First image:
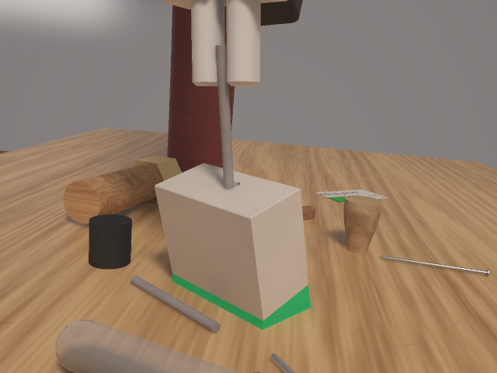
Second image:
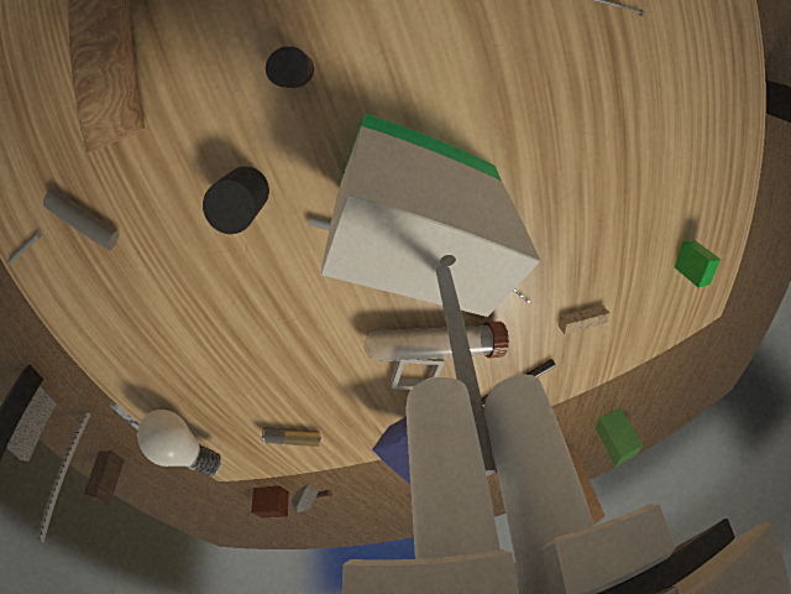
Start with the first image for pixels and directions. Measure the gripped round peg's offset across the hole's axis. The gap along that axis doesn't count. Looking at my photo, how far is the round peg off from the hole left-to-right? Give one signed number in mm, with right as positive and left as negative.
-3.1 mm
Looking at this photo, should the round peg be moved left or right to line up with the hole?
It should be moved right.
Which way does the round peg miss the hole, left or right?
left
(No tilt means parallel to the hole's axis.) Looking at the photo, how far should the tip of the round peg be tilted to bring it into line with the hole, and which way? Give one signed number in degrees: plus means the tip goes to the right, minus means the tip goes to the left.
4°
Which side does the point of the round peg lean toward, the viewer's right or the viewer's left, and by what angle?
The viewer's left, 4°
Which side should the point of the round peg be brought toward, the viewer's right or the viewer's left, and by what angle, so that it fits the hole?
The viewer's right, 4°
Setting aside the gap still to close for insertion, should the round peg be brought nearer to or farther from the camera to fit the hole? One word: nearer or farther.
farther
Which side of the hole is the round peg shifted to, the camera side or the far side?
The camera side, 3.7 mm.
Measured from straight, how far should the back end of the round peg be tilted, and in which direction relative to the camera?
6°, toward the camera
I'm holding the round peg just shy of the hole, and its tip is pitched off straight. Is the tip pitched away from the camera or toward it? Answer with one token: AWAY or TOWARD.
TOWARD
